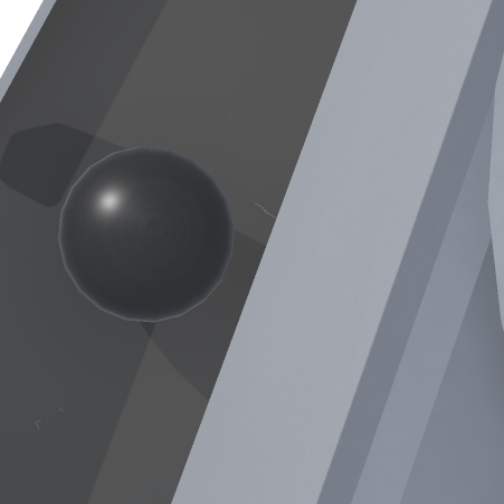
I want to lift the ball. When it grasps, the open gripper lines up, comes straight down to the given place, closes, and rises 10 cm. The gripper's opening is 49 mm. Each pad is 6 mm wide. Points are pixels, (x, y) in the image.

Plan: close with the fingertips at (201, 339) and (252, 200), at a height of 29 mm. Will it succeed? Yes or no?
No
